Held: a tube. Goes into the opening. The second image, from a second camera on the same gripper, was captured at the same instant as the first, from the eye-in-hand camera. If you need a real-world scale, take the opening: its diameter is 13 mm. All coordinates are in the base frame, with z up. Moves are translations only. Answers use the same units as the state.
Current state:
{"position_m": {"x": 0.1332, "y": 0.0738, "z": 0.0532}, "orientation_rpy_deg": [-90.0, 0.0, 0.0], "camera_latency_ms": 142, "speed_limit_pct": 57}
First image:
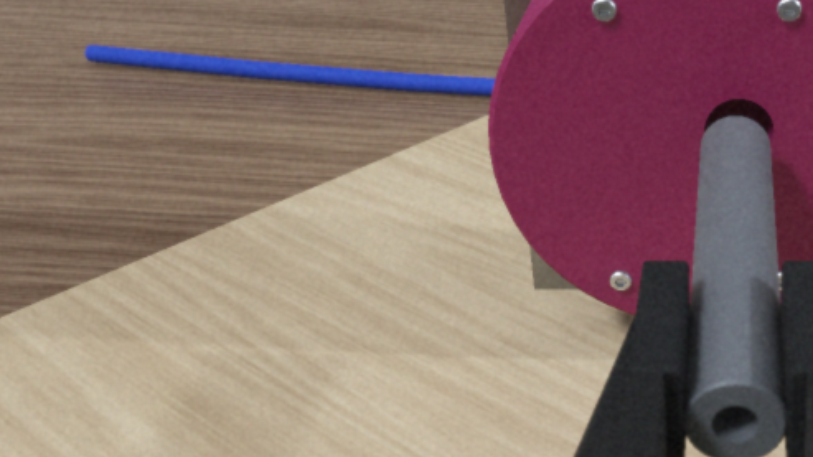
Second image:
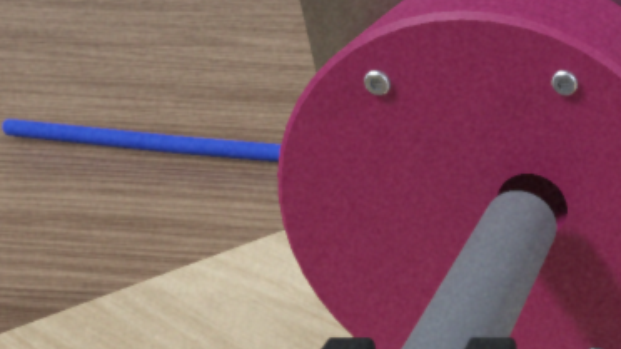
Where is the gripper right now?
{"x": 0.1332, "y": 0.0738, "z": 0.0532}
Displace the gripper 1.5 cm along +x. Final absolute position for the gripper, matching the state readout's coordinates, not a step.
{"x": 0.1482, "y": 0.0738, "z": 0.0532}
